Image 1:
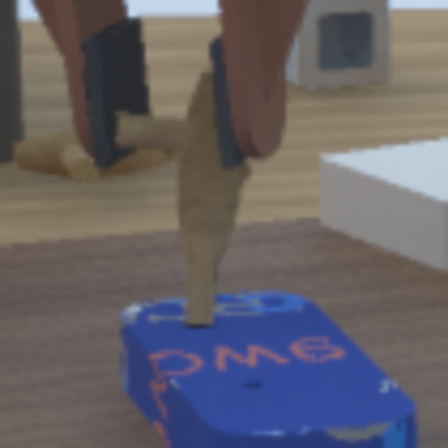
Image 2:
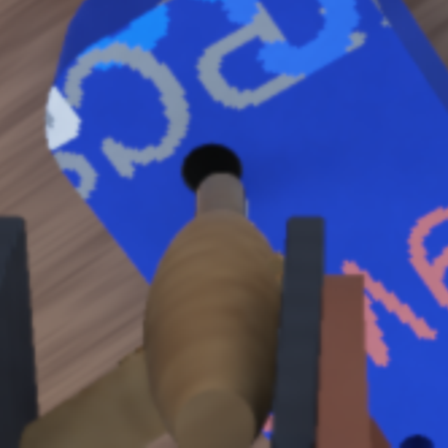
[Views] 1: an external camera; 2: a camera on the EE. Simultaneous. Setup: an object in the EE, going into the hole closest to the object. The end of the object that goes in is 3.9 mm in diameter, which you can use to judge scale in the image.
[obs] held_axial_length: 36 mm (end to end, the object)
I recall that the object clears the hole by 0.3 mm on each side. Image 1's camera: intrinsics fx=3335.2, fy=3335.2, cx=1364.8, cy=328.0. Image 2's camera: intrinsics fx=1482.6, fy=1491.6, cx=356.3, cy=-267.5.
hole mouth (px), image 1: [199, 323]
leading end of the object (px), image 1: [199, 323]
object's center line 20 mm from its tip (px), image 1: [209, 185]
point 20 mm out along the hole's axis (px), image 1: [194, 189]
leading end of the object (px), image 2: [221, 197]
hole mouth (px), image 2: [211, 170]
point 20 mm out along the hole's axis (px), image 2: [202, 345]
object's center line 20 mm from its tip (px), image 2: [218, 303]
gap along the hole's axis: 1 mm
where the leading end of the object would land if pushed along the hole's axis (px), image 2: [221, 192]
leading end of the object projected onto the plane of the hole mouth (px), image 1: [199, 327]

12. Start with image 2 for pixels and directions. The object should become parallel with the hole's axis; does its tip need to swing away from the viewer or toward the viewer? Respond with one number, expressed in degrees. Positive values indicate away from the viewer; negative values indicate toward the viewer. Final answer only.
-15

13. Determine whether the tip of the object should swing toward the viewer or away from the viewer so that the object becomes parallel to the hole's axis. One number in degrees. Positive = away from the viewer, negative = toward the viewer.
-15

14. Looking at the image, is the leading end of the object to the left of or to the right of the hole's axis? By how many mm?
1 mm right

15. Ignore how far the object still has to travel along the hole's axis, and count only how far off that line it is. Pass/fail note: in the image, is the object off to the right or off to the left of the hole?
Off to the right

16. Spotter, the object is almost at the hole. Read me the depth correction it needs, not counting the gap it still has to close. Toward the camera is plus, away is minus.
+2 mm

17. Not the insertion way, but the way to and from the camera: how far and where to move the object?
2 mm closer to the camera

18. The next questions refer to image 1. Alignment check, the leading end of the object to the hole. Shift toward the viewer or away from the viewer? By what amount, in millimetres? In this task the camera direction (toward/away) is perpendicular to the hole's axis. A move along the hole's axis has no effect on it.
2 mm away
